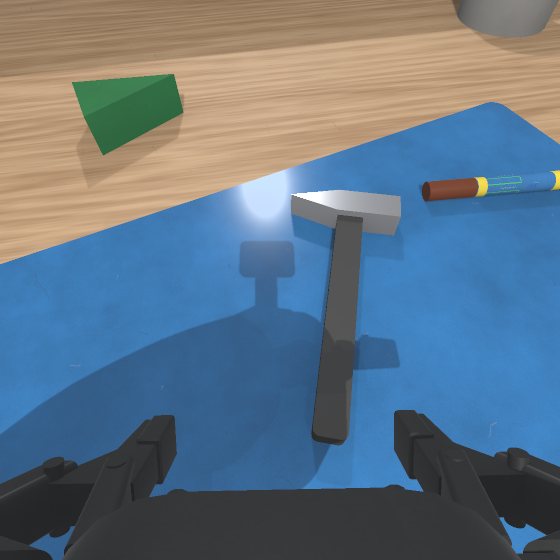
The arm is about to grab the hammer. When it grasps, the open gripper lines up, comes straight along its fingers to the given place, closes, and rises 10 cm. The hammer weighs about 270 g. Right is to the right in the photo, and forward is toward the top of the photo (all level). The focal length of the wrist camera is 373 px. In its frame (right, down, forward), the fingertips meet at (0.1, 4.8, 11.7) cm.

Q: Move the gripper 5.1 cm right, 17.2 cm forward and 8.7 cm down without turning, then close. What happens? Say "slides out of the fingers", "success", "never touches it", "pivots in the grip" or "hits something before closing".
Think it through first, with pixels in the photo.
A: Open fingertips: (305, 217) and (395, 215)
Their height above the table: 1.9 cm
Way in: a finger hits the hammer at (400, 216).
Answer: hits something before closing
